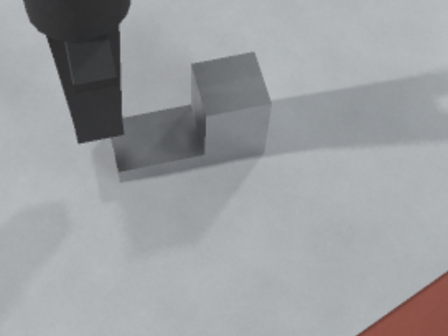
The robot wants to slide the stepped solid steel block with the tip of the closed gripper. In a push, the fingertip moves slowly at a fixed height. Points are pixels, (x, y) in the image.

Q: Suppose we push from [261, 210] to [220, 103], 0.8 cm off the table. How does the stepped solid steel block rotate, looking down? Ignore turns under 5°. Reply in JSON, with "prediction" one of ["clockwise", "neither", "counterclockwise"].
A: {"prediction": "counterclockwise"}
